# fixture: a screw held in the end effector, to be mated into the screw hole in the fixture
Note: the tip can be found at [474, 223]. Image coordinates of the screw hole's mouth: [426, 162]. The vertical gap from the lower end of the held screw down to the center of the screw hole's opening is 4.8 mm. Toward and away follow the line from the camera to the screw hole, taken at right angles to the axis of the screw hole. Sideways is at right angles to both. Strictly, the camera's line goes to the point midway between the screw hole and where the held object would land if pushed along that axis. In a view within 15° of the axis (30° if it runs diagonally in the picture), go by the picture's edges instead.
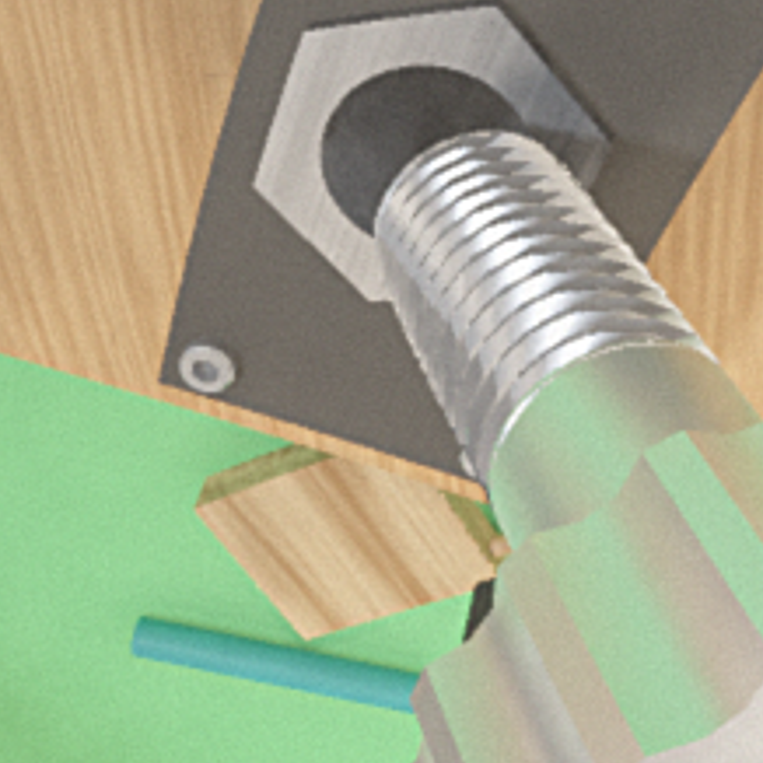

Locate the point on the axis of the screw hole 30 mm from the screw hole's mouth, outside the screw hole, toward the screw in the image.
[349, 353]

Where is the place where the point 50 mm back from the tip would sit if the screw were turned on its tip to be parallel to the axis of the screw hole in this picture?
[355, 628]

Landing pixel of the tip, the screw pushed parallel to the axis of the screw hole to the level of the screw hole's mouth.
[482, 197]

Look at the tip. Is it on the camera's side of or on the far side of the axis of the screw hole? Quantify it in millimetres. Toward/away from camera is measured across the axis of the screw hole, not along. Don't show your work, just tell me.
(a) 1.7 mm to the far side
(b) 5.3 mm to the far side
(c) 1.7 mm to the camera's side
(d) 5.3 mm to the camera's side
a

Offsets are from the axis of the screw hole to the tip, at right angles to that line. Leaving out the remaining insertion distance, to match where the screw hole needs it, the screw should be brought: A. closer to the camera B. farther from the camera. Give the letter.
A

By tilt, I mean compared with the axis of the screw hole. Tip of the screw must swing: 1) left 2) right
2

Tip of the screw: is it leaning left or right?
Left.

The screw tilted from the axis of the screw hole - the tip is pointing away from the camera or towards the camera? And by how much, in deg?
away, 14 degrees

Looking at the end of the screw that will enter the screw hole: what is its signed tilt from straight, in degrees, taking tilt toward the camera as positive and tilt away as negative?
-14°

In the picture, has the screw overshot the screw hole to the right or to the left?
It has overshot to the right.

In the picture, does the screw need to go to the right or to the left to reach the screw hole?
It needs to go to the left.
